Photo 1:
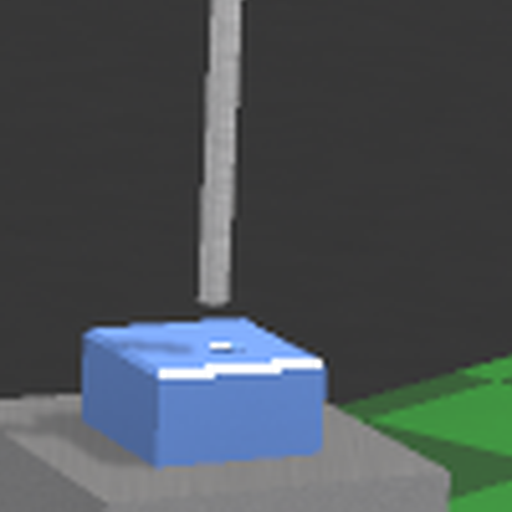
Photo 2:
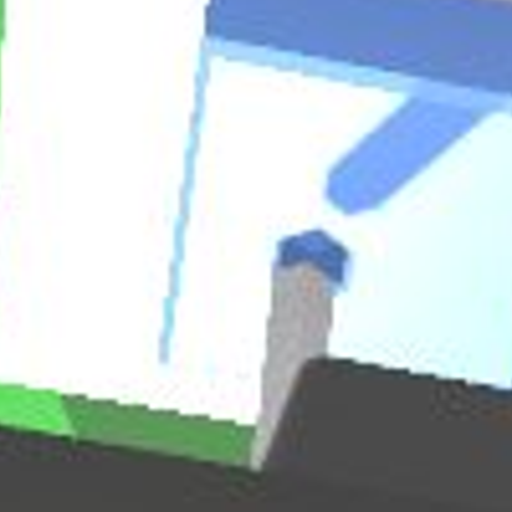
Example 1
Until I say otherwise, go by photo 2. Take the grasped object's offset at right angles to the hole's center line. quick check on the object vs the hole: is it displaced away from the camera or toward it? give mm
toward the camera, 2.2 mm

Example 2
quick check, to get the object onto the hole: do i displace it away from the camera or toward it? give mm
away from the camera, 2.2 mm

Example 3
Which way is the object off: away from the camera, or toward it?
toward
